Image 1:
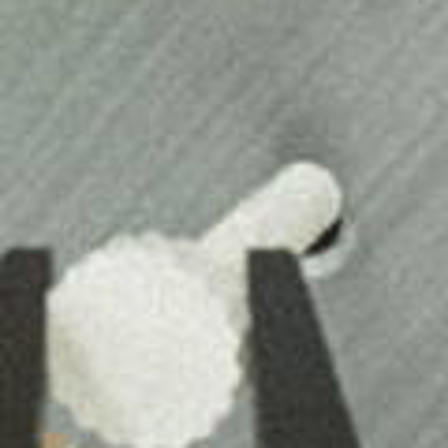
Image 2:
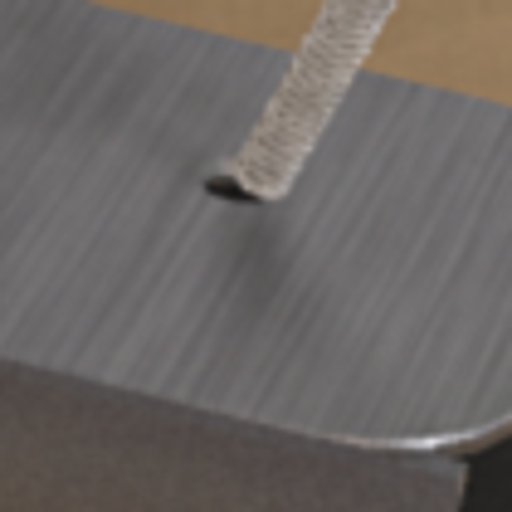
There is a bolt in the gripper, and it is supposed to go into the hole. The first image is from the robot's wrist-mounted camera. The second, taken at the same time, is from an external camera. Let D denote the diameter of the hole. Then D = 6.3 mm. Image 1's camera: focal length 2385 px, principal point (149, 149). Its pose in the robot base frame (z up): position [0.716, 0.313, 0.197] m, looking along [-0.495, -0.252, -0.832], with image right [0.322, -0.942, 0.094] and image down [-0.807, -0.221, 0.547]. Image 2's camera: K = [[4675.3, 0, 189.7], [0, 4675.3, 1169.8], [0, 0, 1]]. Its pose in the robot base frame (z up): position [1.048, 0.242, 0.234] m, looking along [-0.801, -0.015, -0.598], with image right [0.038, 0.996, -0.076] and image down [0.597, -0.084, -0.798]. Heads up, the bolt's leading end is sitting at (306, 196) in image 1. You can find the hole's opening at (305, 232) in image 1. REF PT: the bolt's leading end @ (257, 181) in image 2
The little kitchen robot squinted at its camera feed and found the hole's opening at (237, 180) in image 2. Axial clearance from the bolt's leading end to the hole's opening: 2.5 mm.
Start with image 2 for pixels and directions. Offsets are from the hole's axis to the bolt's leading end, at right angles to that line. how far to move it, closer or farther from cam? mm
farther, 4.2 mm

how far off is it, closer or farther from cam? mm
closer, 4.2 mm

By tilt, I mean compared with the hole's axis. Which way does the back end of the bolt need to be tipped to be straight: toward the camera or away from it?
The back end needs to be tipped away from the camera.

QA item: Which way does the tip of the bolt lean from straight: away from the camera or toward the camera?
The tip leans 4° away from the camera.

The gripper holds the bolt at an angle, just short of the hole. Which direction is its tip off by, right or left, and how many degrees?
Left, 19 degrees

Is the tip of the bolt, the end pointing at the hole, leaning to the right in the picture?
No

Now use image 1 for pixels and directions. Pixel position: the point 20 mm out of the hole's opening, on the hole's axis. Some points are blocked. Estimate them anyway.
(302, 354)

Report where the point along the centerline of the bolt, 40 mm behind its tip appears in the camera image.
(144, 346)

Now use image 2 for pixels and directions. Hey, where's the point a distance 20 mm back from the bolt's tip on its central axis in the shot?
(349, 21)

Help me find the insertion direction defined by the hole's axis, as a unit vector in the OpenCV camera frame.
[-0.12, 0.76, 0.64]

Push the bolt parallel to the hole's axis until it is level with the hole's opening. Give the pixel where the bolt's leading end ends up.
(254, 203)

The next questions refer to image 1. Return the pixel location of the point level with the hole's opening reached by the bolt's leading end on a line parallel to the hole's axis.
(307, 183)
